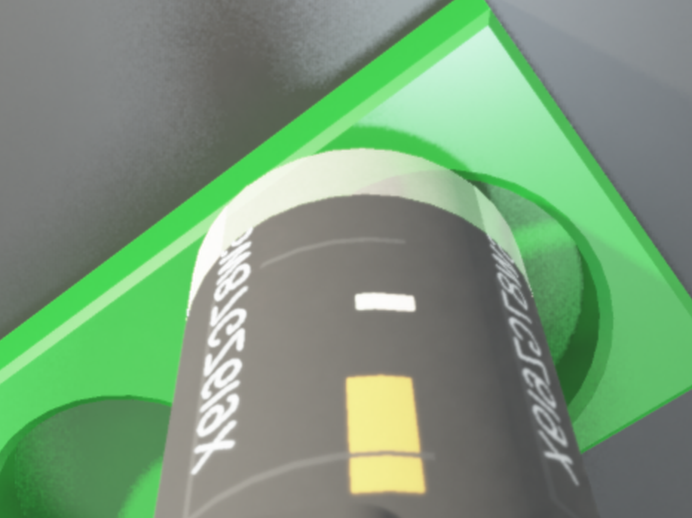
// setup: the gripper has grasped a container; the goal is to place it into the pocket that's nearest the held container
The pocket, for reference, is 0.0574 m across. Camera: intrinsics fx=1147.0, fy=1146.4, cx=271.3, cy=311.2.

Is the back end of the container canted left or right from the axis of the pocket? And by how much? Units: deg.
Right, 1 deg
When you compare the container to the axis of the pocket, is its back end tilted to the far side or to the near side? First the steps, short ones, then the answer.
If it were straight, the container would be seen about 22° from end-on
It's seen about 32° from end-on
Its back end leans 32 - 22 = 10° to the far side, so its leading end points to the near side
So: Far side
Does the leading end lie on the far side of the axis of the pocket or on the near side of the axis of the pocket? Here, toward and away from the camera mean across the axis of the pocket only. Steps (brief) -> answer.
Leading end at (357, 293), pocket at (437, 335)
Gap along the axis ≈ 6.2 mm
Pushed straight in, it lands at (357, 279)
Its miss has a component of 62.6 px to the near side
Scale that way ≈ 5.19 px/mm
Offset = 62.6 / 5.19 = 12.1 mm
So: Near side
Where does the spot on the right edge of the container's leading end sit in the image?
(510, 278)
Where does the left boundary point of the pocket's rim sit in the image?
(278, 348)
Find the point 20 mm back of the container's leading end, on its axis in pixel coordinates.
(361, 361)
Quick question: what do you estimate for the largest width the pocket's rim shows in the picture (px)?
324 px
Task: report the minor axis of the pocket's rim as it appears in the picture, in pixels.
290 px
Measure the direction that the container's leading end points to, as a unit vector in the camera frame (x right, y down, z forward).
[0.03, -0.55, 0.84]
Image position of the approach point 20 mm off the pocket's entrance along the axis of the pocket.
(445, 386)
